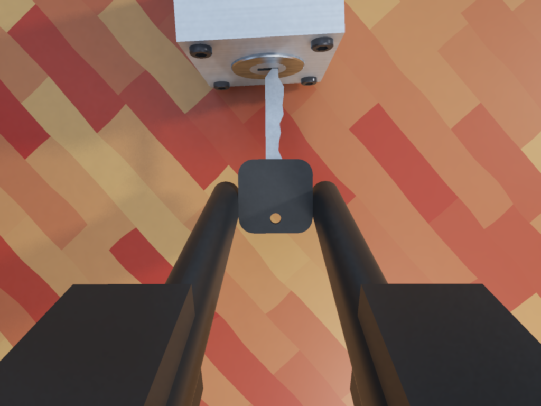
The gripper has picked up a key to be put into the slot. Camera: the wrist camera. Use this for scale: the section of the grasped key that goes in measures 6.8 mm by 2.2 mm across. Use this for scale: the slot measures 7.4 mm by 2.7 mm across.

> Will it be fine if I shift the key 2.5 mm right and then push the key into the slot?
Not yet. That move goes the wrong way. Tilt the key's tail end 2° right, pivoting on its tip. Move the key 2.5 mm left. Then push it straight in.
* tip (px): x=274, y=69
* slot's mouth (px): x=267, y=69
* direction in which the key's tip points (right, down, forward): [-0.01, -1.00, -0.09]
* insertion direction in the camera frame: [-0.05, -1.00, -0.09]
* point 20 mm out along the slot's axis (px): x=270, y=126
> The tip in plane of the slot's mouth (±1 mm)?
yes
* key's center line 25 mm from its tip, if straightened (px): x=278, y=141
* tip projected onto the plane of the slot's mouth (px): x=274, y=68
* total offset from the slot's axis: 2.5 mm
